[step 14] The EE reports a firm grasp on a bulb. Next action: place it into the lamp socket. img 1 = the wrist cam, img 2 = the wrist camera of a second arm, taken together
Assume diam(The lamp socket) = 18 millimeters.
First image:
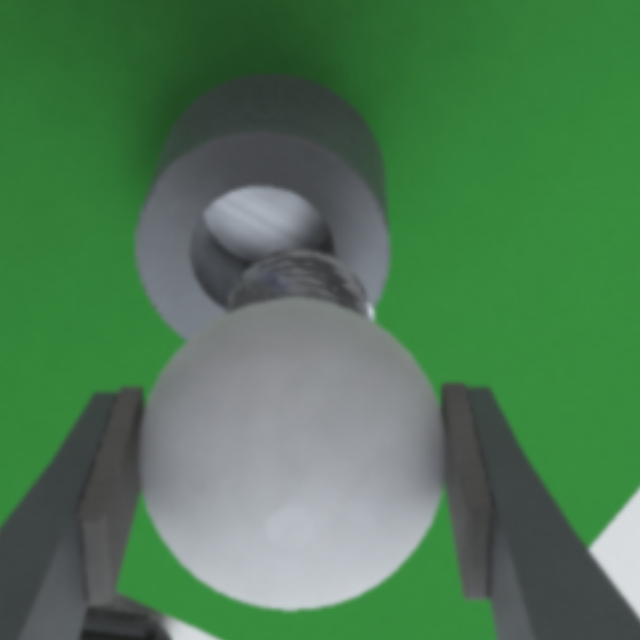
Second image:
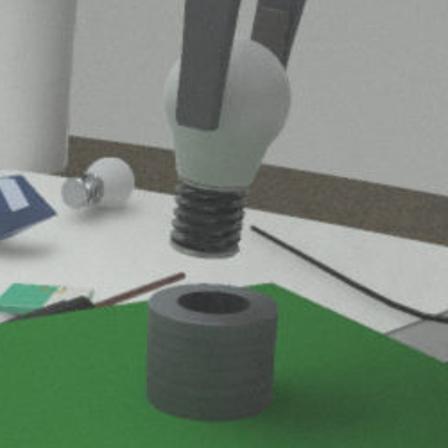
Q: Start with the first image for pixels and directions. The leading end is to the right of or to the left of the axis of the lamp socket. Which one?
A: Right

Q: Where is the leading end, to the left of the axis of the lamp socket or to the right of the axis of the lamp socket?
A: Right

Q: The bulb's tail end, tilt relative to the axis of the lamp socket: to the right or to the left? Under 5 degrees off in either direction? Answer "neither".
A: neither

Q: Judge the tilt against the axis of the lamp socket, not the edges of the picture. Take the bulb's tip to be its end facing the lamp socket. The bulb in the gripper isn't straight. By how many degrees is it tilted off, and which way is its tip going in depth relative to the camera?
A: 5.4°, tip away from the camera

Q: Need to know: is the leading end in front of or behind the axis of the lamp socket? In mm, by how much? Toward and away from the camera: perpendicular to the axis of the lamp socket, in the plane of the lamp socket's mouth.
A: 0.6 mm behind

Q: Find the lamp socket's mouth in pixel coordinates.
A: (262, 254)

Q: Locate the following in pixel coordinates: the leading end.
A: (299, 315)

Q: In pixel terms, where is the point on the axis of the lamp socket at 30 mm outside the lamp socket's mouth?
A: (245, 371)

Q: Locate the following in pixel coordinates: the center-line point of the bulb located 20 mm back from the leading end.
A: (296, 386)

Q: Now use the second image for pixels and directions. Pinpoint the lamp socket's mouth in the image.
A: (213, 302)

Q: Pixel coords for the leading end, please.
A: (203, 247)

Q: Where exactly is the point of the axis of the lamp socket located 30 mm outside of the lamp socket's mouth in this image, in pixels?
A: (222, 178)

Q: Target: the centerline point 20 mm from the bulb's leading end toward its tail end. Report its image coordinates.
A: (216, 164)

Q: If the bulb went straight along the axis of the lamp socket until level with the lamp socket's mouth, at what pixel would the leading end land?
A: (200, 306)

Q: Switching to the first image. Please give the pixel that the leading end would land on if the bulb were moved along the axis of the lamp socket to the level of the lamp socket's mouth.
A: (303, 263)

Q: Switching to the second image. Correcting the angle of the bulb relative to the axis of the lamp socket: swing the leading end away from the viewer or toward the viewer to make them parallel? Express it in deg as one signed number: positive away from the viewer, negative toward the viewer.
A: -3.2
